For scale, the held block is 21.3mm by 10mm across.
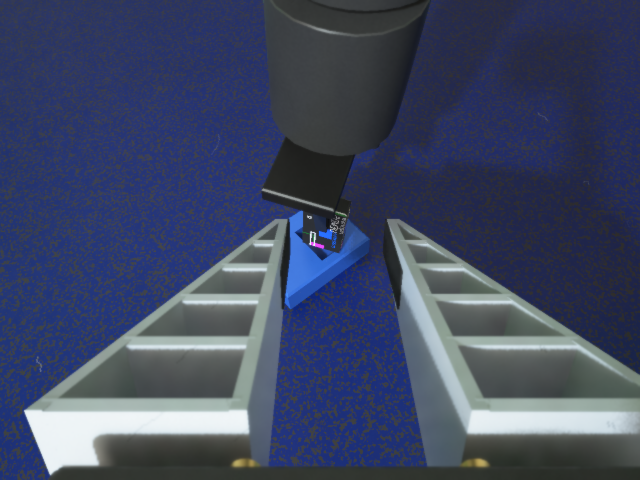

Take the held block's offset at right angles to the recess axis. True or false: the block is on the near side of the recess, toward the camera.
True

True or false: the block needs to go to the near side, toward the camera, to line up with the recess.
False

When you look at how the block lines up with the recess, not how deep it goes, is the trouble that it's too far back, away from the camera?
No

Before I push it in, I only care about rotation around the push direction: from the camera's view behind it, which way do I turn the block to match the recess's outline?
Clockwise

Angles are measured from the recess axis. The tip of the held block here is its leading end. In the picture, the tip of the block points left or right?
left

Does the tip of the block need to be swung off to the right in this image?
Yes.

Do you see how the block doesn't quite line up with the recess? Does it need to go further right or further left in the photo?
It needs to go further left.

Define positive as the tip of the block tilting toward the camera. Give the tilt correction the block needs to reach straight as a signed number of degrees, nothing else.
8
